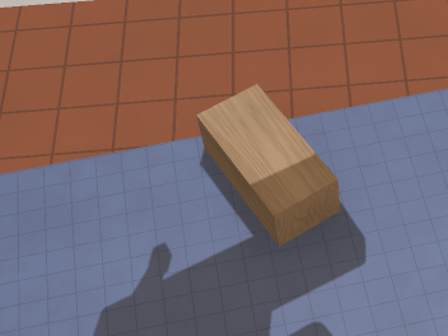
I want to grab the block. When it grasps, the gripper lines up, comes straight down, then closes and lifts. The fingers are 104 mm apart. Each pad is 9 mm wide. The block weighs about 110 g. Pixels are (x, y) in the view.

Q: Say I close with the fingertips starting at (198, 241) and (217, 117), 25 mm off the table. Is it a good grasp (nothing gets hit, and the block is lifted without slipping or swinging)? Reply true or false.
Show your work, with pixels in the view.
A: Way in: a finger hits the block at (222, 106).
Answer: false
